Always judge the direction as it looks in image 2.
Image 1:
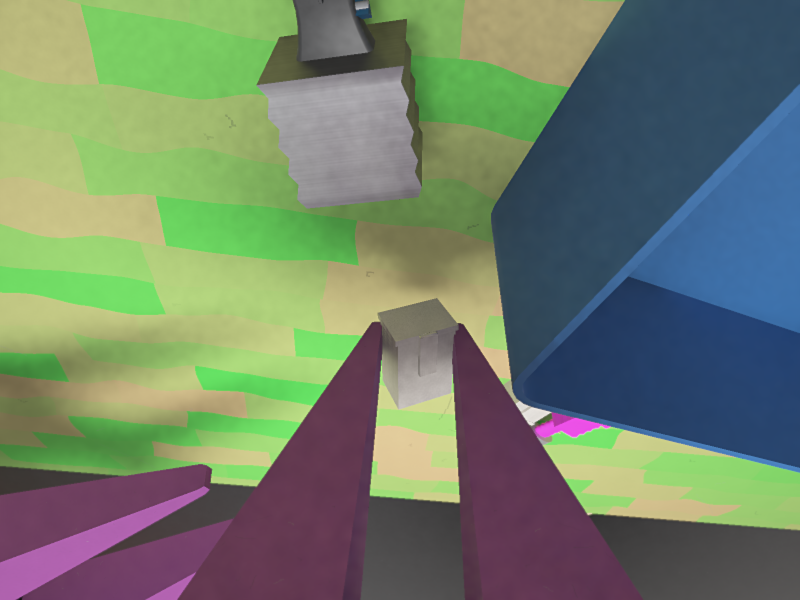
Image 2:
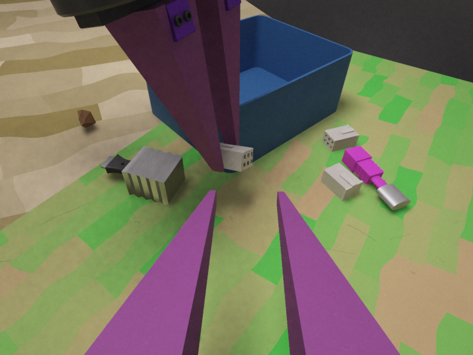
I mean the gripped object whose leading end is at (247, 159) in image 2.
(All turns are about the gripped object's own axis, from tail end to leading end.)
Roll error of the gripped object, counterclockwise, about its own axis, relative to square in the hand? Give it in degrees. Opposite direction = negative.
-24
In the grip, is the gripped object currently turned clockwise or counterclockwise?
Clockwise
